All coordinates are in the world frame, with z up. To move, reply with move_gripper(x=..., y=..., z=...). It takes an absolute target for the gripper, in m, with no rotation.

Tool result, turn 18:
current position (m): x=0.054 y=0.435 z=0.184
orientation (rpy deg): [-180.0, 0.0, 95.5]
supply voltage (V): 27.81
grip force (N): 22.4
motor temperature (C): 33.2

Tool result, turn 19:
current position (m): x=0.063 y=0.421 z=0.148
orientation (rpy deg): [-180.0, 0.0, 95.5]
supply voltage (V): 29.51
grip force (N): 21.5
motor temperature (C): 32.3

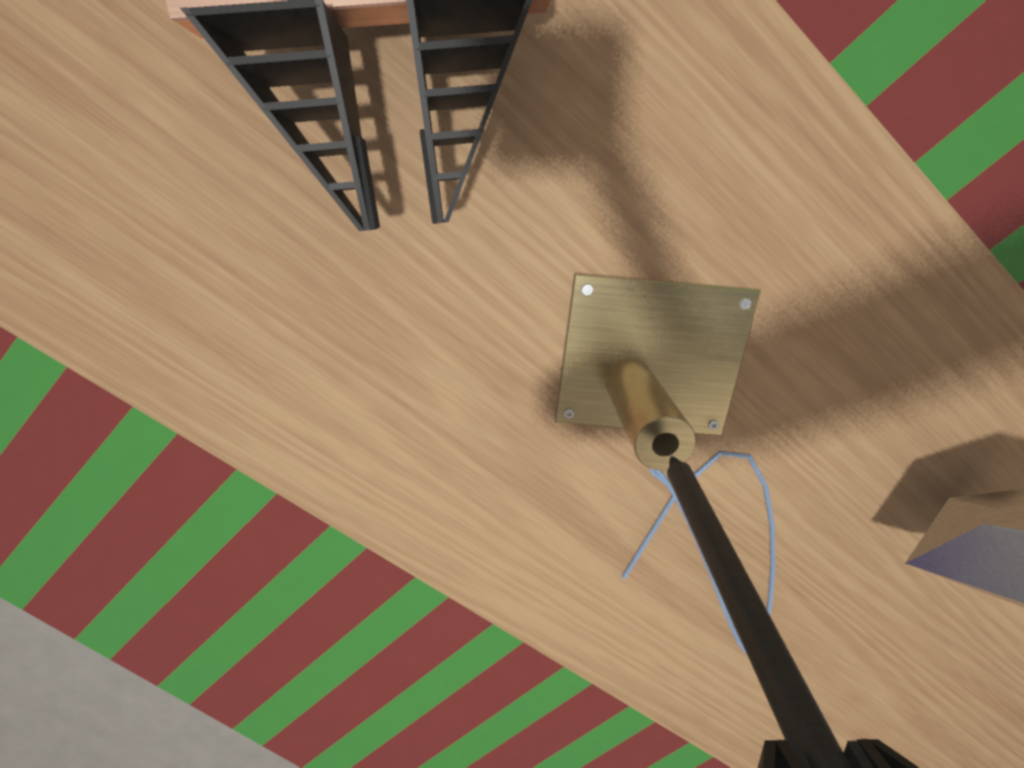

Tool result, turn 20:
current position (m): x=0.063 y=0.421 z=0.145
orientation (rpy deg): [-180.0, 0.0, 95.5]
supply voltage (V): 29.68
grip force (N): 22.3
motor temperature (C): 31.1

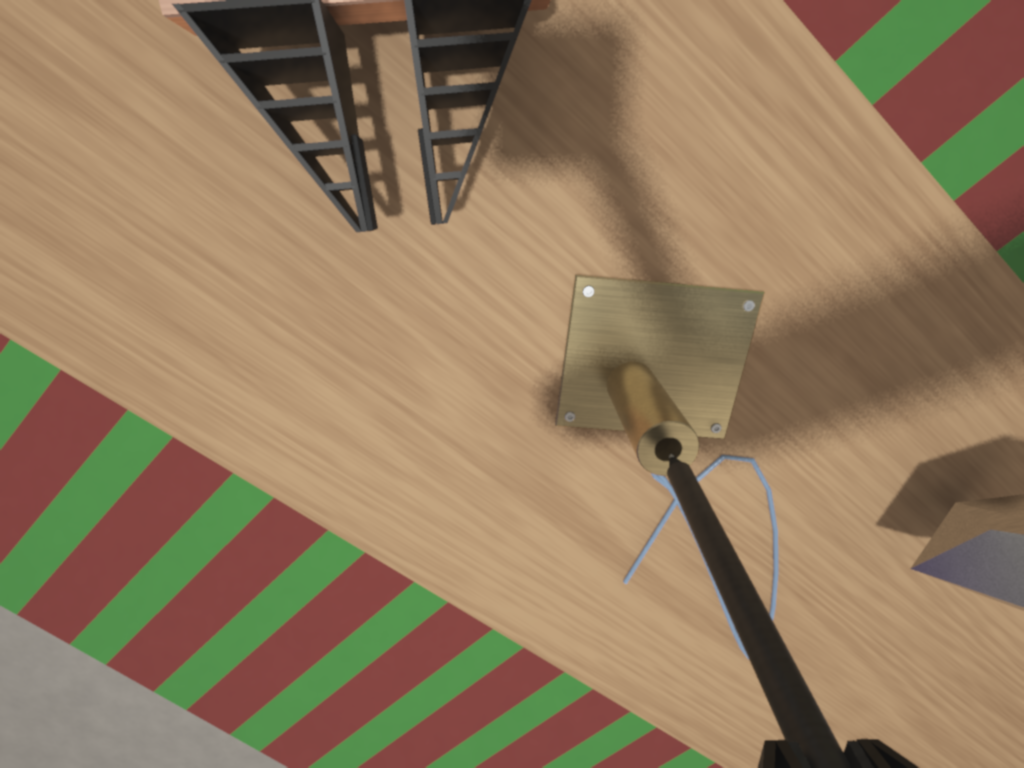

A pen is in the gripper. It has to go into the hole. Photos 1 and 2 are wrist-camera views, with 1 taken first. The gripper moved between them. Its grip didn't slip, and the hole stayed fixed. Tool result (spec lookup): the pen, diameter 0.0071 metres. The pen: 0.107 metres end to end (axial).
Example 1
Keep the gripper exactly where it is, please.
move_gripper(x=0.063, y=0.421, z=0.145)
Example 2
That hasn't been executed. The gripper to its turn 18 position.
move_gripper(x=0.054, y=0.435, z=0.184)
